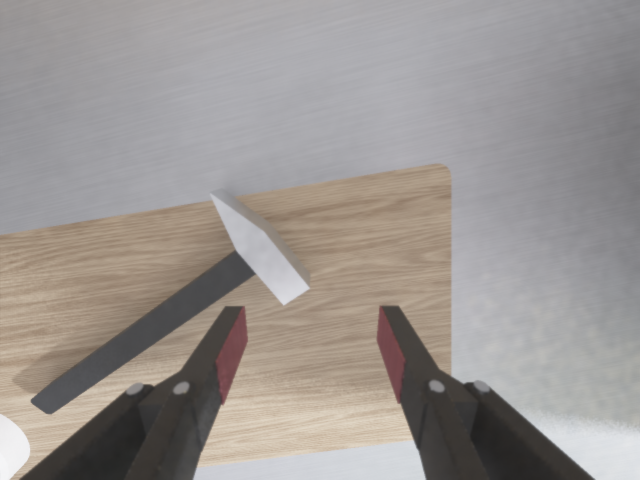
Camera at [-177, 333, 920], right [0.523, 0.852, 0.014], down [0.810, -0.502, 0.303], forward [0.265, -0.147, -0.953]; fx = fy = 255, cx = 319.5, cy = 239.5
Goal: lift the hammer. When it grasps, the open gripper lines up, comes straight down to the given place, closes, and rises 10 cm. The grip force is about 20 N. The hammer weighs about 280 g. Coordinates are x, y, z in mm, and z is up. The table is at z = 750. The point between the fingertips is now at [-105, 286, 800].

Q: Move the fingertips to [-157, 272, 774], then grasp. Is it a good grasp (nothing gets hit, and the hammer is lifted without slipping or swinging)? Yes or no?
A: No

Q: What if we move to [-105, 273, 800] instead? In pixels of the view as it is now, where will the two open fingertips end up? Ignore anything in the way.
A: [227, 334] and [357, 333]

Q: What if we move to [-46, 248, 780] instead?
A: [260, 390] and [361, 389]

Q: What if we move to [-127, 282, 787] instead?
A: [223, 285] and [347, 285]
